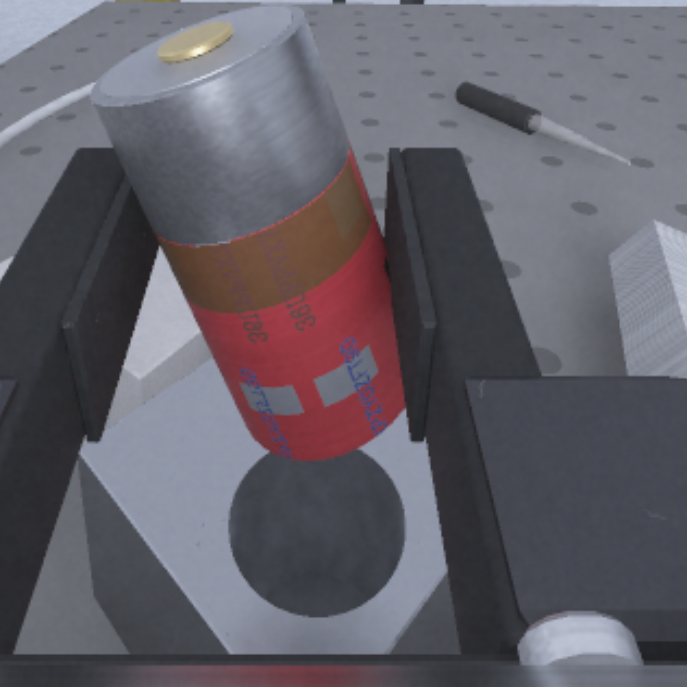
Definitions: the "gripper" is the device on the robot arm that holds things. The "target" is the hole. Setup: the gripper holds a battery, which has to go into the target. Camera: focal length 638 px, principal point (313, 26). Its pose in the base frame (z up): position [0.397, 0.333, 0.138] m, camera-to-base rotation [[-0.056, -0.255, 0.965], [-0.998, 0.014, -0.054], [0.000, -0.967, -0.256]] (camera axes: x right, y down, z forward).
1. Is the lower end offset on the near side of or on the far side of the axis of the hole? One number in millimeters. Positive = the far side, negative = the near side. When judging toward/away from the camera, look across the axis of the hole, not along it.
-5

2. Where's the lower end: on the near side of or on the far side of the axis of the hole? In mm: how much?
near side, 5 mm

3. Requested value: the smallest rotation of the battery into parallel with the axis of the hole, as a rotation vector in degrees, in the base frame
[19, 1, 0]

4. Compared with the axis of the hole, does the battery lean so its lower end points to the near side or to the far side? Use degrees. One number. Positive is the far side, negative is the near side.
3

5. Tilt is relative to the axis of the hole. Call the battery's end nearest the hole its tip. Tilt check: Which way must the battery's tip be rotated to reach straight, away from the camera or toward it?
The tip must be rotated 3° toward the camera.

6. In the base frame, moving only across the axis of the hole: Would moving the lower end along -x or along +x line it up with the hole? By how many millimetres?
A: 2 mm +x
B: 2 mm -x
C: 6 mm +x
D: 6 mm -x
C

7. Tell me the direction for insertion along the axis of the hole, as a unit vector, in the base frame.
[0.00, 0.00, -1.00]

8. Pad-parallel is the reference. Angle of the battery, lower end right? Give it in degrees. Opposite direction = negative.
18

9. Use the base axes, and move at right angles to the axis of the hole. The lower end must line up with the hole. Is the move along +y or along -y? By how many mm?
+y, 1 mm

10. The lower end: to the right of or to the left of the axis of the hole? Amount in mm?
right, 2 mm

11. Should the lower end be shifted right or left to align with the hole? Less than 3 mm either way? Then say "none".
none

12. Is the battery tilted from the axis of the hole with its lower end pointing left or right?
right

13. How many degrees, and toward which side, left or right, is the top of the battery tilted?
18 degrees, left
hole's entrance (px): (317, 515)
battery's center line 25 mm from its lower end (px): (269, 223)
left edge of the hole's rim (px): (229, 514)
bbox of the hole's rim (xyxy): [228, 438, 405, 616]
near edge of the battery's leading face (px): (332, 460)
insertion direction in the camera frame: [0.00, 0.97, 0.26]
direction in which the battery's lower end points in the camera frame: [0.32, 0.91, 0.28]
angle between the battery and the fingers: 96°
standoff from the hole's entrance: 33 mm
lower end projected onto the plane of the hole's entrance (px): (329, 552)
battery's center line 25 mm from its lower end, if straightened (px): (332, 209)
